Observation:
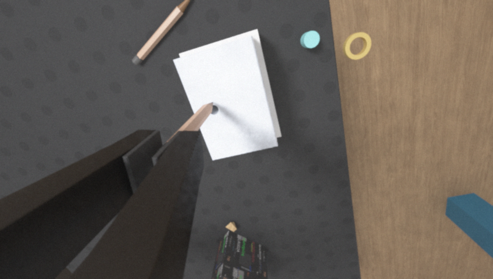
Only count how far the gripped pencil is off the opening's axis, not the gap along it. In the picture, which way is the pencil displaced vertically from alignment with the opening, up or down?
Up

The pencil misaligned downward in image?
No

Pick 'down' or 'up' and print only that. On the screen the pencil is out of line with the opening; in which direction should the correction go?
down
